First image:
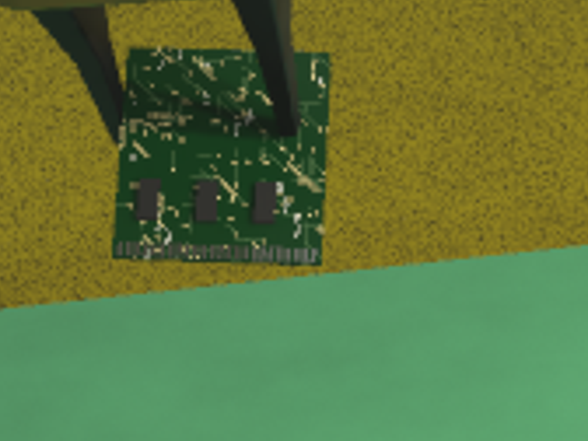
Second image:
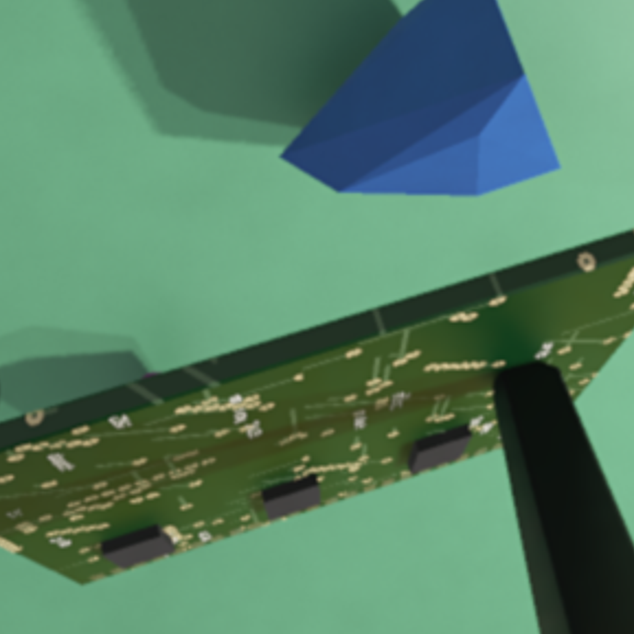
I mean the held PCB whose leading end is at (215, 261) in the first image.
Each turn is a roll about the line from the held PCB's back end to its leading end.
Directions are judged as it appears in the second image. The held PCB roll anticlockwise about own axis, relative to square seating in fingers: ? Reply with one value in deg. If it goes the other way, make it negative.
15.2
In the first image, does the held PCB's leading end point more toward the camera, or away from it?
Toward
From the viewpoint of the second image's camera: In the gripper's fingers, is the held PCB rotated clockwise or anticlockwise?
Anticlockwise
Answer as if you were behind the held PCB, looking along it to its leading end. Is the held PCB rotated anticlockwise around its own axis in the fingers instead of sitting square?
Yes
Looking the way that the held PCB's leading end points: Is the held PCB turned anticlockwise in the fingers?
Yes
